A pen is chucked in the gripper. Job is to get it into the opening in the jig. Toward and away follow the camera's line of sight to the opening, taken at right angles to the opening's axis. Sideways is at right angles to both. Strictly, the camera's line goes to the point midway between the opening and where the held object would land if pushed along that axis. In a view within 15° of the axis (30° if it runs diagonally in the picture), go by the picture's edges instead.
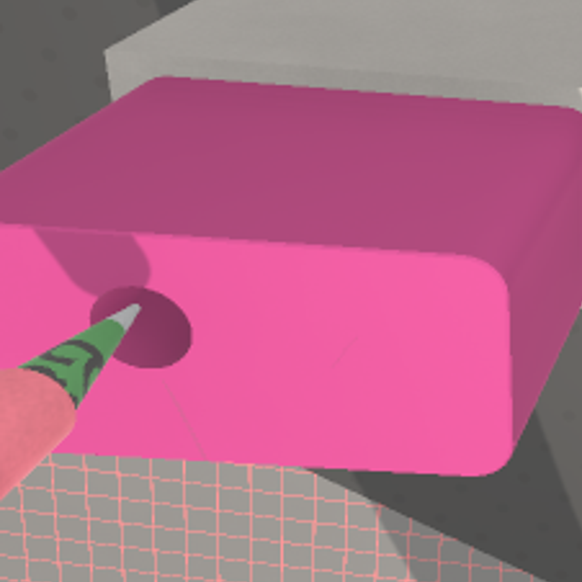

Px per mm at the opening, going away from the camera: 6.3
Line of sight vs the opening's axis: 49 degrees
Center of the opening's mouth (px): (141, 328)
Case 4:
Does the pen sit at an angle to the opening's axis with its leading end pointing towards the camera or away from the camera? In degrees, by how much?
0 degrees
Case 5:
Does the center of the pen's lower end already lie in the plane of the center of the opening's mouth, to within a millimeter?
Yes
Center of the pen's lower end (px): (136, 307)
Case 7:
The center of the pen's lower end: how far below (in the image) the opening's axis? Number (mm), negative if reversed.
-2.4
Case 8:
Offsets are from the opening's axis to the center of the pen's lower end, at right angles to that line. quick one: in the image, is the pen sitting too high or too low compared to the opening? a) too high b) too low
a
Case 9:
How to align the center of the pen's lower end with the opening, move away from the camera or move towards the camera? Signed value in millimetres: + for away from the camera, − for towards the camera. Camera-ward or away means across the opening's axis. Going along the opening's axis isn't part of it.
2.4
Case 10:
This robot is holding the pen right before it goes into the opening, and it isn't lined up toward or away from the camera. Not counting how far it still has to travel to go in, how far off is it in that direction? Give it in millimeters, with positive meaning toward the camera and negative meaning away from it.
+2.4 mm
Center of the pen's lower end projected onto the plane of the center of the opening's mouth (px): (136, 306)
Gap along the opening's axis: 0.2 mm
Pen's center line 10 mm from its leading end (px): (79, 358)
